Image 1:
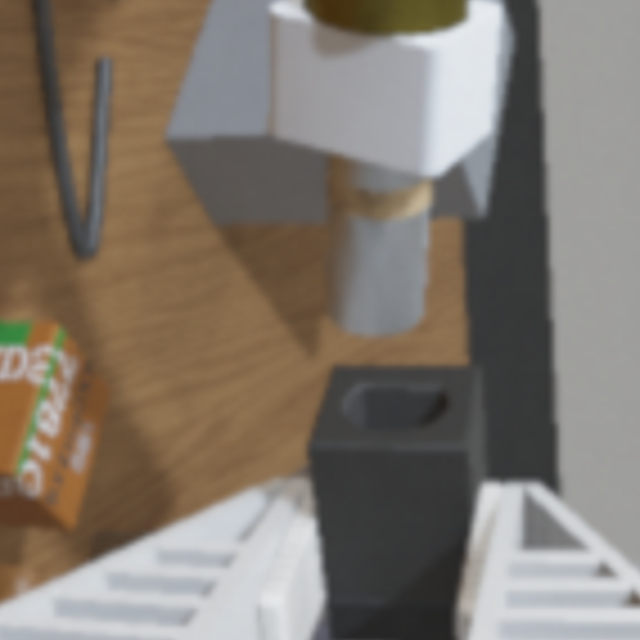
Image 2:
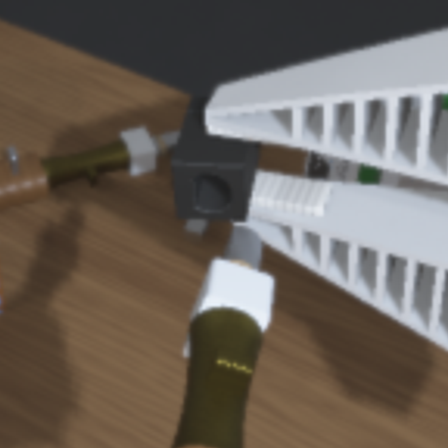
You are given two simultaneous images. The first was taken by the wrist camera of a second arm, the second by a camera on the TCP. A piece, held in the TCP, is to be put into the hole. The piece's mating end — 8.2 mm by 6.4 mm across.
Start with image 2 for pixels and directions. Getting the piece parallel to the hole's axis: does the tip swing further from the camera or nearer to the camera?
Nearer
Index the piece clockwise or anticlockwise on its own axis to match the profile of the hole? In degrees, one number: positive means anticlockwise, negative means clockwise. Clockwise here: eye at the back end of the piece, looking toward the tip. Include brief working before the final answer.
Across its tip, its midline runs from (225, 237) to (256, 248)
Matched to the hole, that would run from (224, 242) to (256, 243)
So it's rolled about 20° clockwise
Answer: 20
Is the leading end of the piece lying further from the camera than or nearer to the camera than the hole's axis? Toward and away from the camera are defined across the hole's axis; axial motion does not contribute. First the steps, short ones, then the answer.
Image 2: tip at (240, 243), hole at (208, 193)
Image 1: tip at (373, 311), hole at (396, 402)
Let g be the gap along the axis, d the offset away from image 2's camera, and s the offset to the right in image 2
s ≈ 8.1 mm
In image 2 it looks 7.4 mm out along the axis: 0.64 g + 0.76 d - 0.02 s = 7.4
In image 1 it looks -1.4 mm across the axis (right is positive): -0.93 d - 0.38 s = -1.4
Solving: g = 14.0 mm, d = -1.8 mm
Answer: Nearer
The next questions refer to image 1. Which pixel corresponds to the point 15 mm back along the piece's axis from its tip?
(380, 145)
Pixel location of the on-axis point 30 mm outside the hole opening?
(376, 92)
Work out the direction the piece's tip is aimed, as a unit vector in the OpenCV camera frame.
[-0.09, 0.90, 0.42]
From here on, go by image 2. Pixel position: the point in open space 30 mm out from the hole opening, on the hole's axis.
(182, 301)
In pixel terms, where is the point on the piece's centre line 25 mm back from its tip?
(226, 330)
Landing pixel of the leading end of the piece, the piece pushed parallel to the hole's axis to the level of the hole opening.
(250, 196)
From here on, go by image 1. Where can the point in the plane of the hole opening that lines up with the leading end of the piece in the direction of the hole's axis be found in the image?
(384, 452)
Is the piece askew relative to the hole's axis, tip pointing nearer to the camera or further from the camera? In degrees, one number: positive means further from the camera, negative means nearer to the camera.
3
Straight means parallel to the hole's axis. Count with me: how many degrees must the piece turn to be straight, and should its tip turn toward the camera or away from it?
3 degrees, toward the camera.
